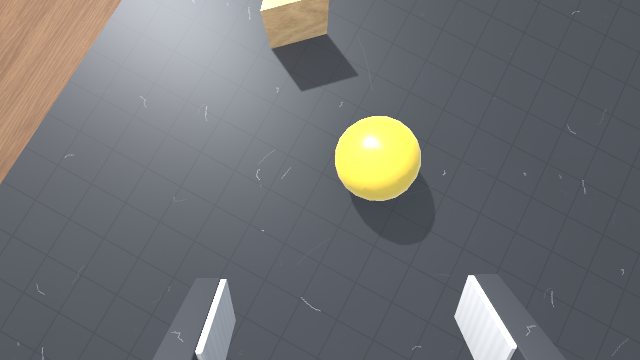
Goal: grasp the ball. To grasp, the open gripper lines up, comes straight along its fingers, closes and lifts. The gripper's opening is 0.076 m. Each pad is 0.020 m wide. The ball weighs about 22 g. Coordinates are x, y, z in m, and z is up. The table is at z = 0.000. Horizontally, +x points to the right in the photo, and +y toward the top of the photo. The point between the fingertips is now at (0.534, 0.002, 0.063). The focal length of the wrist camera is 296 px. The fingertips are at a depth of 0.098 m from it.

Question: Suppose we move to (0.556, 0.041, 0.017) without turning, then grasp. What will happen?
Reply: It's held firmly, and lifts cleanly.

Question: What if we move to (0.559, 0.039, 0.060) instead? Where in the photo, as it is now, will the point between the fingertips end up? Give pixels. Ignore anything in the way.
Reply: (416, 187)

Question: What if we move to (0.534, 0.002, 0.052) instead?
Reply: (343, 289)
